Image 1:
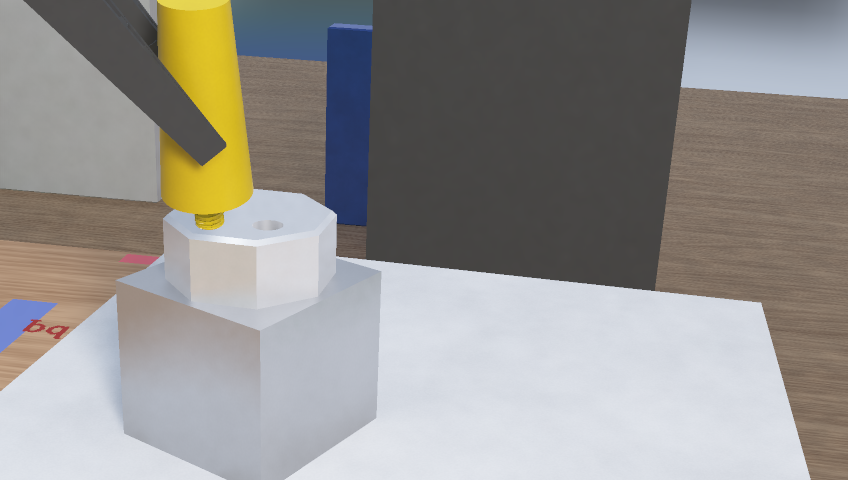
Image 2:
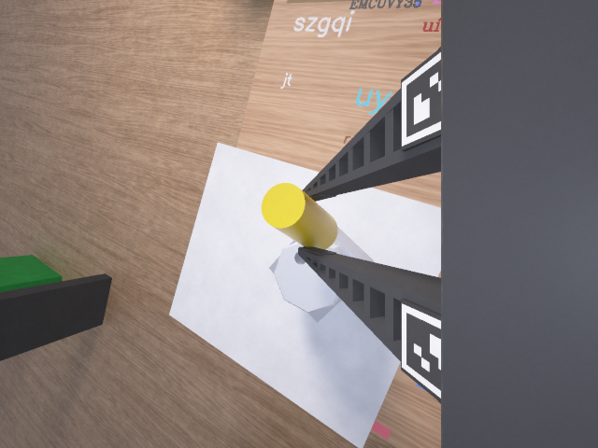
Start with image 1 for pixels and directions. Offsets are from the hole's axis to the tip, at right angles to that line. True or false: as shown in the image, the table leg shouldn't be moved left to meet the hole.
True
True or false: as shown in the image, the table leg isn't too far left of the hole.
False
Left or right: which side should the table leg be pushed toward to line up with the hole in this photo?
right
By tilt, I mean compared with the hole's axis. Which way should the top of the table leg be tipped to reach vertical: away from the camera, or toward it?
away
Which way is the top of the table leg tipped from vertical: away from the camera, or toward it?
toward
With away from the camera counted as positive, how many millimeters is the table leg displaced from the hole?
-21.9 mm
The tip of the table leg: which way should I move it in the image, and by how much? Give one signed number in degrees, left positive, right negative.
2°
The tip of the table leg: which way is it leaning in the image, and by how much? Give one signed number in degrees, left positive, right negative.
-2°
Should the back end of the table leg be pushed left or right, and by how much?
Right, 2°
